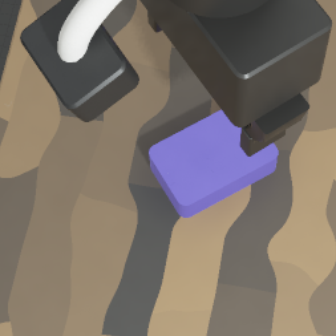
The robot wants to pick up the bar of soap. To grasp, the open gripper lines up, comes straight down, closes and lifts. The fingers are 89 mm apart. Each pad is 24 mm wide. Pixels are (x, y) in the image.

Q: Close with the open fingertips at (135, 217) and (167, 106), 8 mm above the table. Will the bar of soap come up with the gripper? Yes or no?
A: No
